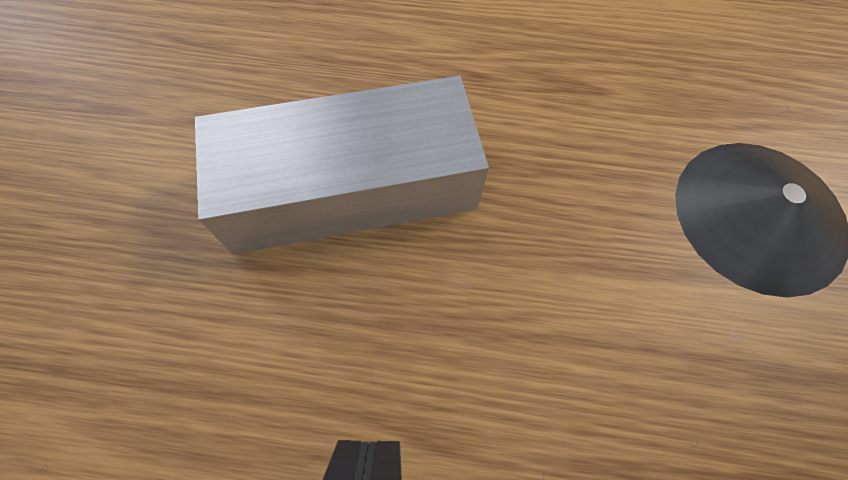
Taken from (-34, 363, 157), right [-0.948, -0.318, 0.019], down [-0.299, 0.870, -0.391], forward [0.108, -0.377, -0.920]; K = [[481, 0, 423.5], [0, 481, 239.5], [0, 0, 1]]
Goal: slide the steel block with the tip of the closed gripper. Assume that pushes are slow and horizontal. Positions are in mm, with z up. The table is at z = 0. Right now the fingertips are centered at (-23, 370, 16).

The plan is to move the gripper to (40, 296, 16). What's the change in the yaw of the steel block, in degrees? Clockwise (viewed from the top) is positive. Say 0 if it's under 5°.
31
